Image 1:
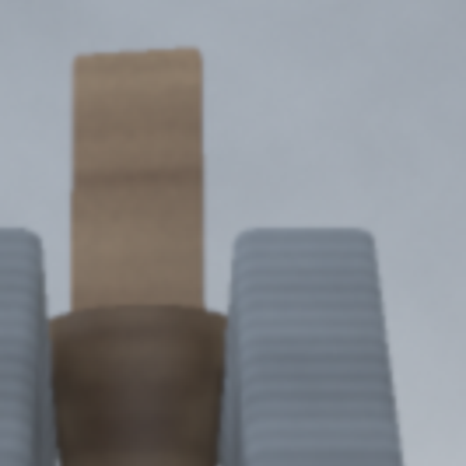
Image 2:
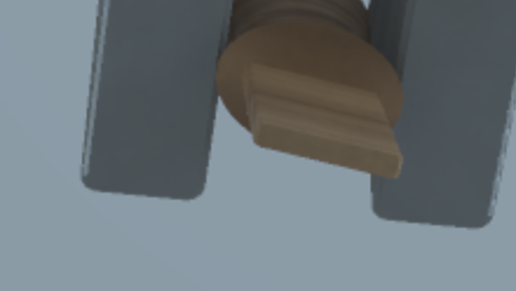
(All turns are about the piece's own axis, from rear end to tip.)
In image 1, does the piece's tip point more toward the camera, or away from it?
away
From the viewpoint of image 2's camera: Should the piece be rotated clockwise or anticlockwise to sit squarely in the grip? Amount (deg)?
anticlockwise, 8°
